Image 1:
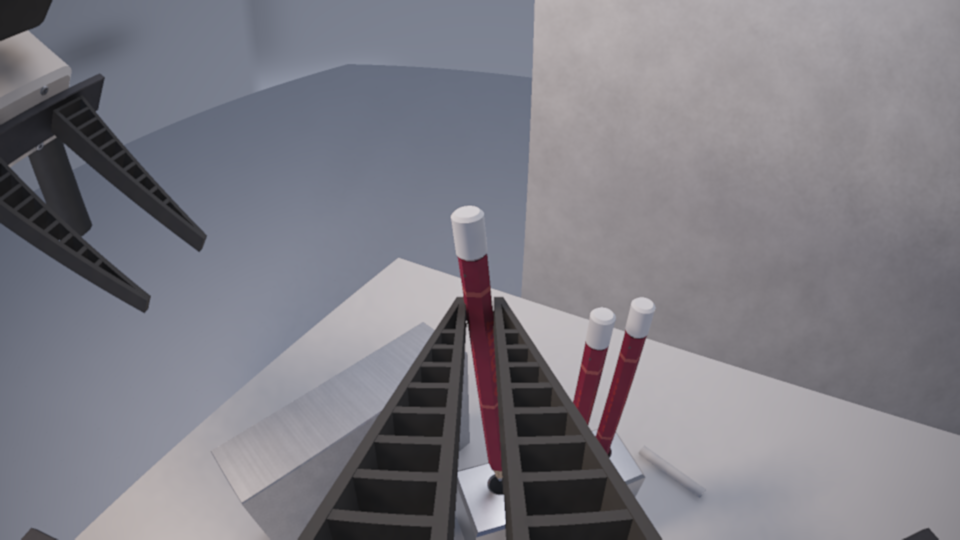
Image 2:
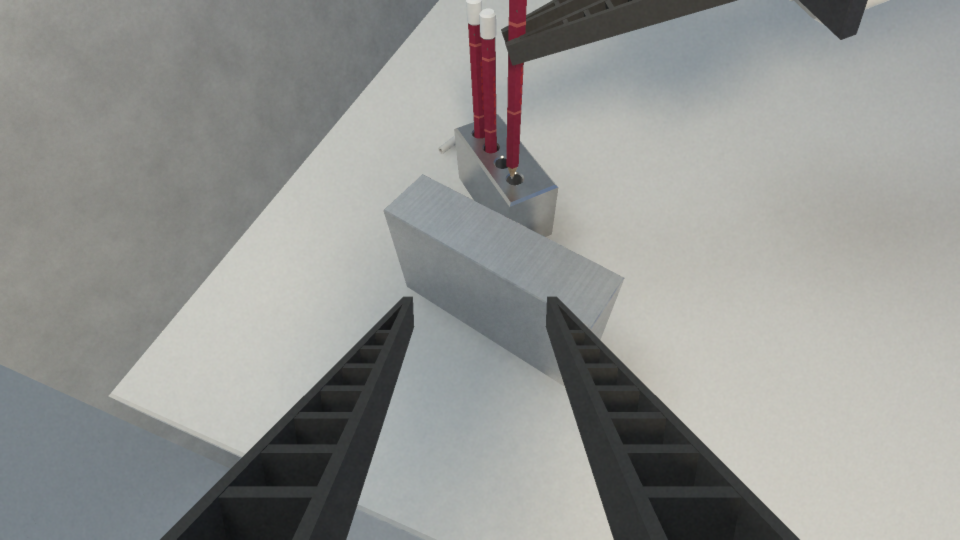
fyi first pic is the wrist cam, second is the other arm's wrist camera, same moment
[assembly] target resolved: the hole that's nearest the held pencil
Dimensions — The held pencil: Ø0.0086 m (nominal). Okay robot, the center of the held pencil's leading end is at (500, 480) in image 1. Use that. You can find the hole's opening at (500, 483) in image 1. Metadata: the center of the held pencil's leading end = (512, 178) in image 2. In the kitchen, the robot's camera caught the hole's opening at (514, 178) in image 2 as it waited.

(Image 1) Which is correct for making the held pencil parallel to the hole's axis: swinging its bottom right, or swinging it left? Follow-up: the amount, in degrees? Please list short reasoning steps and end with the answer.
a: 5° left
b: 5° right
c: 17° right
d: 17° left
Bottom at (500, 480)
50 mm back along its center line: (491, 411)
If it were straight, that would be at (504, 411)
The difference has a component of 13.1 px left
At about 2.76 px/mm, that's 13.1 / 2.76 = 4.7 mm
Its upper end leans asin(4.7 / 50) = 5° that way, so its bottom points right
Answer: a
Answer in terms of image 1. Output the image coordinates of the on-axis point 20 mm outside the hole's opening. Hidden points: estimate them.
(502, 460)
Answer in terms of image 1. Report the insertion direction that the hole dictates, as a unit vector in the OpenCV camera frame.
[0.00, 0.82, 0.57]
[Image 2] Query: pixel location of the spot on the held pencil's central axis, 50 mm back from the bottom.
(514, 118)
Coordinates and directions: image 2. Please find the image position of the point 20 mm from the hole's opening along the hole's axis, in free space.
(515, 154)
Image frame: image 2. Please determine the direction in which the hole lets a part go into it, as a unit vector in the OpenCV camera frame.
[0.04, 0.56, 0.83]
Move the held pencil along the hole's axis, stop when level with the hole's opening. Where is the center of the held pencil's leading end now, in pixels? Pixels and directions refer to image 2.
(512, 178)
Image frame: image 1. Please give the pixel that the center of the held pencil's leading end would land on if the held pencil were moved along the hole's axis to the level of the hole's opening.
(500, 480)
